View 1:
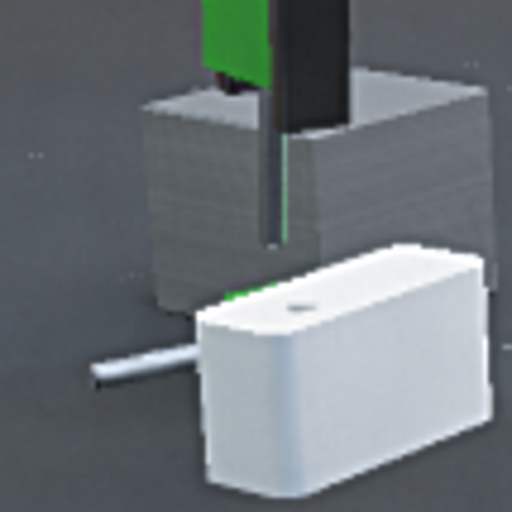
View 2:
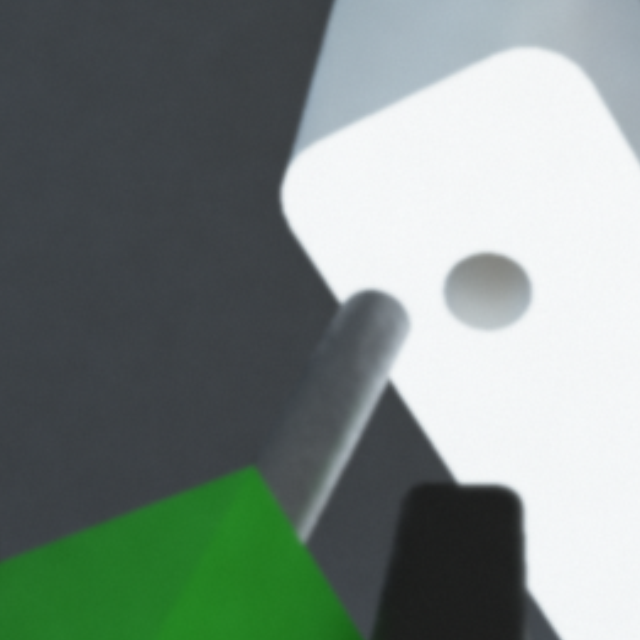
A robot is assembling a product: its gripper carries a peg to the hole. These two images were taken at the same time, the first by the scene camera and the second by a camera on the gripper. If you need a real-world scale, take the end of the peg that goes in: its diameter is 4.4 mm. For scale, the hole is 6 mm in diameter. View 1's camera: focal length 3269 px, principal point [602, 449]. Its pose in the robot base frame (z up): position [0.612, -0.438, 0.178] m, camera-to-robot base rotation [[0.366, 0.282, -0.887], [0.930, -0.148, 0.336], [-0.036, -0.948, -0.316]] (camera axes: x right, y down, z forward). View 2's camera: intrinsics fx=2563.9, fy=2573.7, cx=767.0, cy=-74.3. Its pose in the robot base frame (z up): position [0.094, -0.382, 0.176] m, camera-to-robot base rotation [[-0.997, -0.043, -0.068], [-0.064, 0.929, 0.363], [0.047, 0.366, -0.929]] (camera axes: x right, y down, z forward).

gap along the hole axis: 13.3 mm
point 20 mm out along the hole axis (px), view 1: [292, 191]
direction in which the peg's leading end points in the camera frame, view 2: [0.13, -0.37, 0.92]

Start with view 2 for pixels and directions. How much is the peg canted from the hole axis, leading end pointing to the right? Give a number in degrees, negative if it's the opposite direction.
10.2

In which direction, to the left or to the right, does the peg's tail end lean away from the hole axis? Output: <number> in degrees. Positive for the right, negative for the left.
-10.2
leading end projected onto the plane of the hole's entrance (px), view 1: [278, 320]

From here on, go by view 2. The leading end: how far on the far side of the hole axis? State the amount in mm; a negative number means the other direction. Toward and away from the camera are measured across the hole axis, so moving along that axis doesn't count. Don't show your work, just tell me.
-4.9

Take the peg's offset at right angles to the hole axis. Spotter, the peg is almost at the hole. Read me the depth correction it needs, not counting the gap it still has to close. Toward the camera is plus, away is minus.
-4.9 mm
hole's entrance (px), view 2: [487, 291]
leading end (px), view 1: [272, 243]
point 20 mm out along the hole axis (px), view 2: [469, 464]

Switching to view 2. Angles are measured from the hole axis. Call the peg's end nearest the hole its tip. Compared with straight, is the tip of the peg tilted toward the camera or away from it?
The tip is tilted 2.3° toward the camera.

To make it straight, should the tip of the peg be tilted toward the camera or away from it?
The tip should be tilted 2.3° away from the camera.
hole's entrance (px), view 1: [300, 307]
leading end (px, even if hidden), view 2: [377, 316]
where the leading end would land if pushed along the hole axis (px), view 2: [397, 211]
